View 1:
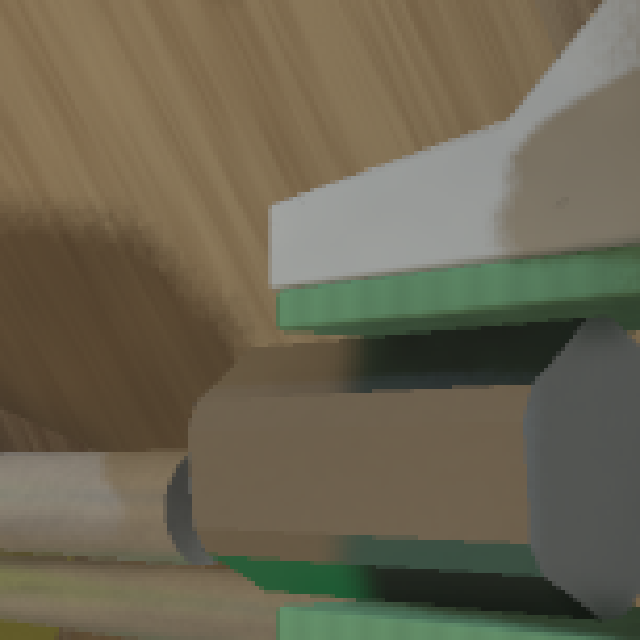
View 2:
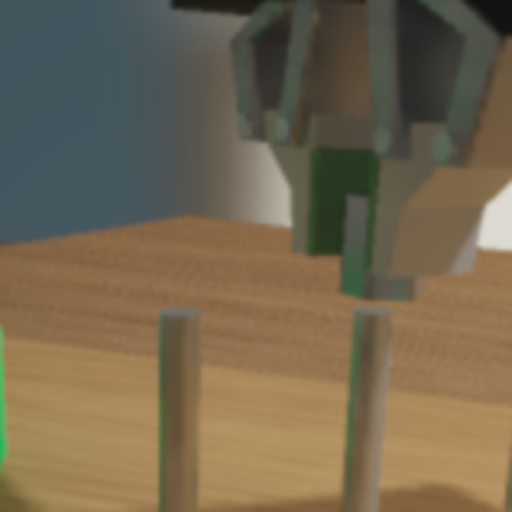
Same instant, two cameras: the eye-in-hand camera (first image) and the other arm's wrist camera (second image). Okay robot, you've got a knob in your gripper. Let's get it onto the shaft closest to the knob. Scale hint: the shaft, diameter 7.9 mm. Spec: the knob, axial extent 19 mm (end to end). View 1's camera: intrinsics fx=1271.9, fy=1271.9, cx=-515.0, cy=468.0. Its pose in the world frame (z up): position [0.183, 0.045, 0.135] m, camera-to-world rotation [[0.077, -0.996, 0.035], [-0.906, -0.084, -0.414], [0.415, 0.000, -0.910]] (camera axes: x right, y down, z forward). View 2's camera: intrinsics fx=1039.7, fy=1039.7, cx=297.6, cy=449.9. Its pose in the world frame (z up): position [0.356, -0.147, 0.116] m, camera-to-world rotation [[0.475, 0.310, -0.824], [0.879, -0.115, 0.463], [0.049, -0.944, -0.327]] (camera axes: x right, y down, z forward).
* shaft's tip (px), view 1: (204, 507)
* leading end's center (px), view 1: (262, 468)
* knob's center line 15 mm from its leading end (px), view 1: (526, 468)
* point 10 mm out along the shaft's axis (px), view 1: (356, 512)
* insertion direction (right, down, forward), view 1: [-0.42, 0.00, 0.91]
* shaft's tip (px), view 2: (373, 310)
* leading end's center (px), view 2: (380, 294)
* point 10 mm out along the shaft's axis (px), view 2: (377, 258)
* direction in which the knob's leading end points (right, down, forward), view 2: [-0.05, 0.94, 0.33]
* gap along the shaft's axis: 3.6 mm
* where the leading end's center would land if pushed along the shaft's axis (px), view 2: (379, 313)
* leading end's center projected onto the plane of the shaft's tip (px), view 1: (211, 468)
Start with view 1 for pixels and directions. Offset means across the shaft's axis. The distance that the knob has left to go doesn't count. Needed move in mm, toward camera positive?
0.7 mm
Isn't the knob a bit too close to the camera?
No
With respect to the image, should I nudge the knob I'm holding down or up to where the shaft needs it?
down
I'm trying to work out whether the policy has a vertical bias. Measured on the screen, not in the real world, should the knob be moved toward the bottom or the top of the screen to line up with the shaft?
Bottom
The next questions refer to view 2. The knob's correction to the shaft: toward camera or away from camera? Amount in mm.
Away from camera, 2.6 mm.
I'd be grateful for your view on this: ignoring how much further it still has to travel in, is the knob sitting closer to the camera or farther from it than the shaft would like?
closer
